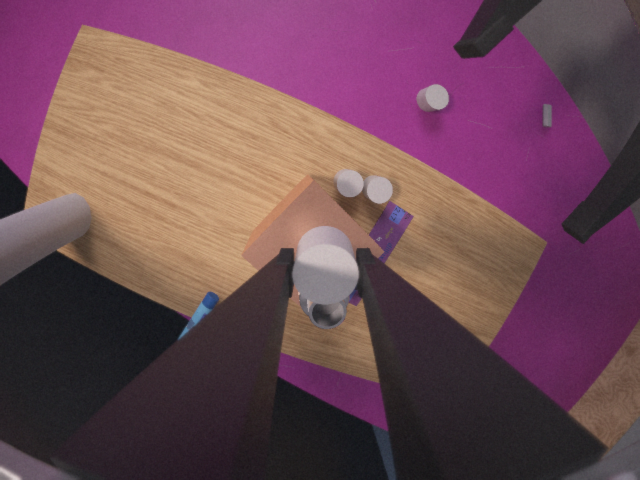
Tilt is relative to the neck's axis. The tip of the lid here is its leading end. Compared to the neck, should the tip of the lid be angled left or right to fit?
Left.
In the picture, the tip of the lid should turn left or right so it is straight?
left
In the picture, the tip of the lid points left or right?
right
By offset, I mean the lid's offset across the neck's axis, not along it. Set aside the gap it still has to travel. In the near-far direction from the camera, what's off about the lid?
It's too near the camera.
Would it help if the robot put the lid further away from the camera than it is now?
Yes
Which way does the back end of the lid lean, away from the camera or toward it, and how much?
Away from the camera, 2 degrees.
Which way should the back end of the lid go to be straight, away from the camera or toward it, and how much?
Toward the camera, 2 degrees.
